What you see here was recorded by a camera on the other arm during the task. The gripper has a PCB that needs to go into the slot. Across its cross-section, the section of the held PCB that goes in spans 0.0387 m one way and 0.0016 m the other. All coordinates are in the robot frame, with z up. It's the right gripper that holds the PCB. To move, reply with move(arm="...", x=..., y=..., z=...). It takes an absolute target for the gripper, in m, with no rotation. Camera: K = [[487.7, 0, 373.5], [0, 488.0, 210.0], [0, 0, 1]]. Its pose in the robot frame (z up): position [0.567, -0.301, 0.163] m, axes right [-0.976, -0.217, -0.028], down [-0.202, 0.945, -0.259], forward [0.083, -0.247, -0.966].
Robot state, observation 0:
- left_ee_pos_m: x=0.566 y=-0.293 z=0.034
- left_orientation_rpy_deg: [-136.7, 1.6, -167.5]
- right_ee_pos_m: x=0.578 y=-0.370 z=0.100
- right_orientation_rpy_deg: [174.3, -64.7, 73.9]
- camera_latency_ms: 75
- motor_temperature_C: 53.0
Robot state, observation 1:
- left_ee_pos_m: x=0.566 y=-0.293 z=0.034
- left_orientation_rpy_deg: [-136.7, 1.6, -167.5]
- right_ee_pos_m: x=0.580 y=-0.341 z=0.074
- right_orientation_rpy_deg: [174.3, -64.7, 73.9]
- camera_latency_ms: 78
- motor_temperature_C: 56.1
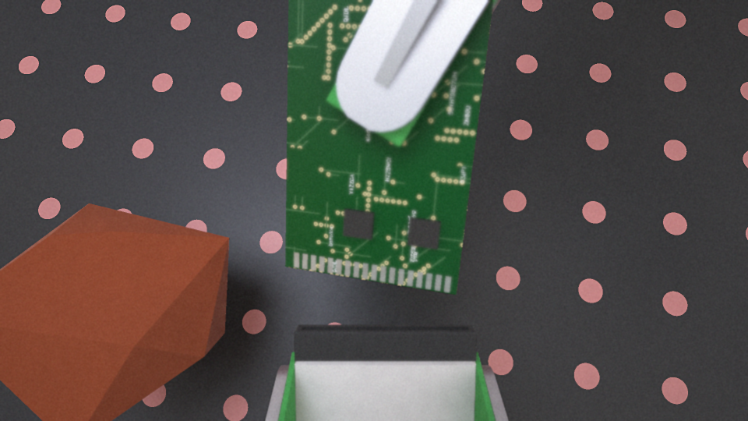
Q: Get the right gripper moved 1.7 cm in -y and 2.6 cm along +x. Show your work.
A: Now at x=0.580 y=-0.341 z=0.074
Move by x=0.026 y=-0.017 z=0.000
x: 0.580 + 0.026 = 0.606
y: -0.341 - 0.017 = -0.358
z: 0.074 + 0.000 = 0.074
So: move(arm="right", x=0.606, y=-0.358, z=0.074)
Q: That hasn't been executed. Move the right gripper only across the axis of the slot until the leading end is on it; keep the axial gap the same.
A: move(arm="right", x=0.577, y=-0.344, z=0.069)
